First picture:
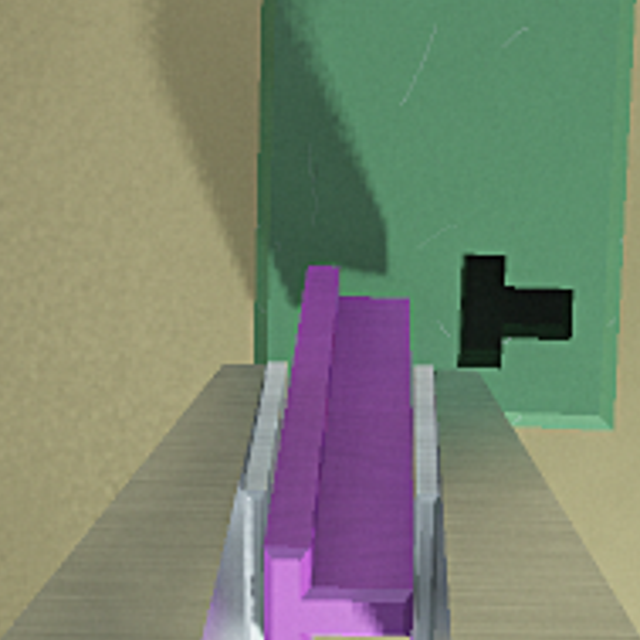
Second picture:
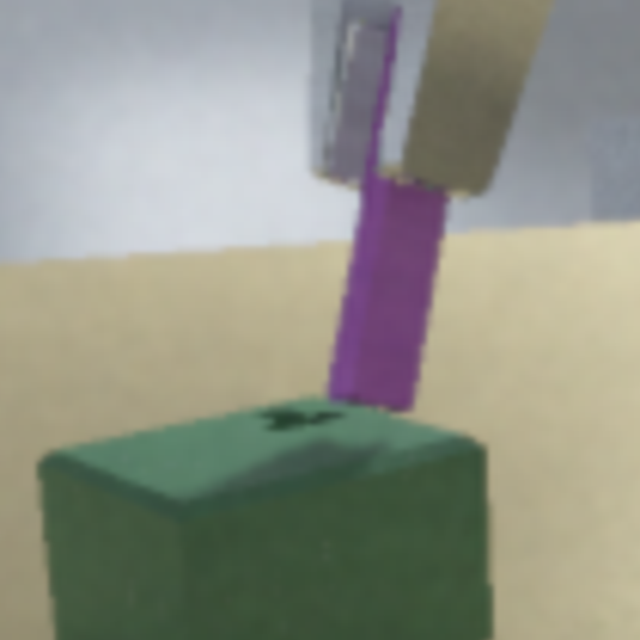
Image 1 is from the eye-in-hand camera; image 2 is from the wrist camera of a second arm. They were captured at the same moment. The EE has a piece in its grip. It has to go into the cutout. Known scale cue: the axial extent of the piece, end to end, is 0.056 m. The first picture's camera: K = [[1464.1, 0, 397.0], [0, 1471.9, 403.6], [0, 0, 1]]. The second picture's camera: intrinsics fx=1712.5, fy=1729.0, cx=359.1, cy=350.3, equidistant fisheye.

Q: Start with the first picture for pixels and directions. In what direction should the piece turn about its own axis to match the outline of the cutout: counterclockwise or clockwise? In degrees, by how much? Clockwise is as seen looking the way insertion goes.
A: 0°
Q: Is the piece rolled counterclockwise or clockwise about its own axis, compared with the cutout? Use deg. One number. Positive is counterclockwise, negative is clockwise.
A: 0
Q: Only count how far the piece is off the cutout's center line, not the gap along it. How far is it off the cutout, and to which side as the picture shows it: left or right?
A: 16.4 mm to the left
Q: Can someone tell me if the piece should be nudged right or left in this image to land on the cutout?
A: It should be nudged right.
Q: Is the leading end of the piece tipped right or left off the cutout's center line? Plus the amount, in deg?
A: left, 4°
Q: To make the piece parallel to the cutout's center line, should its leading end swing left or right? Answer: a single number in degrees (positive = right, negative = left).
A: 4
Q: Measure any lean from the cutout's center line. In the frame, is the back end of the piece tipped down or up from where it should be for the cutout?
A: down
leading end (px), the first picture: (358, 312)
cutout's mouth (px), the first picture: (515, 312)
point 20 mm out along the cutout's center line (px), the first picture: (517, 323)
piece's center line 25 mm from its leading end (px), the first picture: (351, 420)
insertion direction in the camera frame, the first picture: [0.07, -0.11, 0.99]
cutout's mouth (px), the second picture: (290, 417)
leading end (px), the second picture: (358, 405)
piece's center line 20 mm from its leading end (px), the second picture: (384, 258)
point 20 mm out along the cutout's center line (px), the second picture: (281, 277)
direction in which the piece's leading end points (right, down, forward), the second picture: [-0.17, 0.98, -0.08]
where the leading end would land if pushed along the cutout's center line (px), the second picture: (360, 435)
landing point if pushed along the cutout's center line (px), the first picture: (362, 310)
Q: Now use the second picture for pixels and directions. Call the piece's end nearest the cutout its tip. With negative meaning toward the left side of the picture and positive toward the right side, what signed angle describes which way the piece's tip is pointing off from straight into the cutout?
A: -14°
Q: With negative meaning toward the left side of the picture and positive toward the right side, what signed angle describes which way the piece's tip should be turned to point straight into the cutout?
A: +14°
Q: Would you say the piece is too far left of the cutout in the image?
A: No
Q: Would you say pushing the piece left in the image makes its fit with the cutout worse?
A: No
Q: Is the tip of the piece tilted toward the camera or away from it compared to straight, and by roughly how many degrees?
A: Toward the camera, 15°
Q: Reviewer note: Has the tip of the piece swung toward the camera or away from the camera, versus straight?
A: The tip has swung 15° toward the camera.
